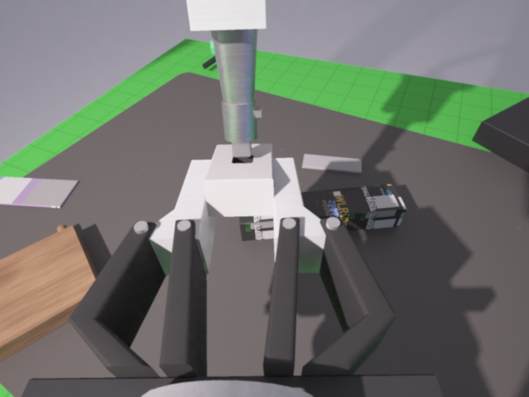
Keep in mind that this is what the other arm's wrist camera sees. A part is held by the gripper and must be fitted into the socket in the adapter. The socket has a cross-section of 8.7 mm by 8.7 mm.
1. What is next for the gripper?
It's lined up and straight, so push it straight in.
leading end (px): (242, 153)
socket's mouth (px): (242, 159)
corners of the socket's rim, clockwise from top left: (233, 155), (253, 154), (252, 163), (231, 163)
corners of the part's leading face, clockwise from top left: (234, 150), (251, 150), (251, 156), (232, 157)
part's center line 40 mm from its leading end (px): (235, 49)
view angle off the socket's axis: 67.3 degrees
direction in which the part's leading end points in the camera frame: [0.03, 0.87, 0.50]
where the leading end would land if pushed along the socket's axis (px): (242, 159)
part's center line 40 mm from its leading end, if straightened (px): (235, 49)
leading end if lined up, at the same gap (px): (242, 153)
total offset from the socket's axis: 0.0 mm
